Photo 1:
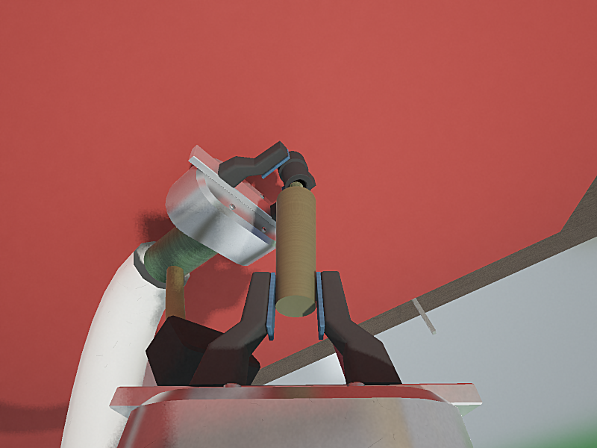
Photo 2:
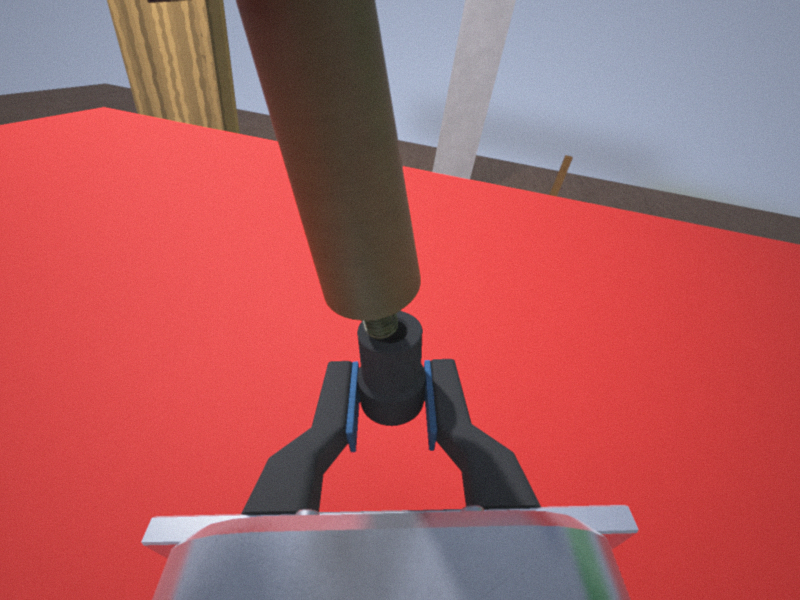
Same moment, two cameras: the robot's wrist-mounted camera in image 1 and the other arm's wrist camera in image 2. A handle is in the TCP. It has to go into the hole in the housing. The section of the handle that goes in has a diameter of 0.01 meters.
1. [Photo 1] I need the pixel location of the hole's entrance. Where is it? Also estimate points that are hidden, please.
(298, 186)
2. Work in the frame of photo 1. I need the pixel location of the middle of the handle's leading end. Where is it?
(296, 187)
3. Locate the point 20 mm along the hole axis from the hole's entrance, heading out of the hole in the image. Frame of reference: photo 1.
(304, 203)
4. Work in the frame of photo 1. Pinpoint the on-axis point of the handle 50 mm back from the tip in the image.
(296, 238)
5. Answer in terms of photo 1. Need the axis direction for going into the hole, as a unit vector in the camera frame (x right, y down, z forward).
[-0.19, -0.65, 0.74]
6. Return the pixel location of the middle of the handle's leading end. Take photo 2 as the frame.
(381, 326)
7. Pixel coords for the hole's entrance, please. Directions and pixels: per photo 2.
(389, 329)
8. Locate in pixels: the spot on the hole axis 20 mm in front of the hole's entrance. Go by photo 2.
(388, 273)
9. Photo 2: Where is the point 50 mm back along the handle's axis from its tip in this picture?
(344, 161)
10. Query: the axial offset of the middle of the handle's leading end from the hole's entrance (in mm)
2.3 mm
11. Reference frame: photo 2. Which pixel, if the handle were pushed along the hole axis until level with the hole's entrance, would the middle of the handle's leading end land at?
(382, 331)
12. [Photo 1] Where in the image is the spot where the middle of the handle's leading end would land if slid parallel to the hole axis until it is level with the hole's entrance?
(295, 185)
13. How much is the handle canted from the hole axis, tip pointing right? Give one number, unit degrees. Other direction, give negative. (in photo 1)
10
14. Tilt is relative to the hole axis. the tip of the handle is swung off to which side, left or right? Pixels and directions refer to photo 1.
right
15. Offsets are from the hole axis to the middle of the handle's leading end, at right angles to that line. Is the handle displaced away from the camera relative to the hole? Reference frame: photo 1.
No
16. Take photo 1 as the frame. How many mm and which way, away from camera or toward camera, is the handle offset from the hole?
1.7 mm toward the camera.
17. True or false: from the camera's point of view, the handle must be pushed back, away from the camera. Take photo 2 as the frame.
True
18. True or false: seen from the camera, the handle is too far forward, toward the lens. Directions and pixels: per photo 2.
True
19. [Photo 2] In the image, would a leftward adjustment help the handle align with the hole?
No
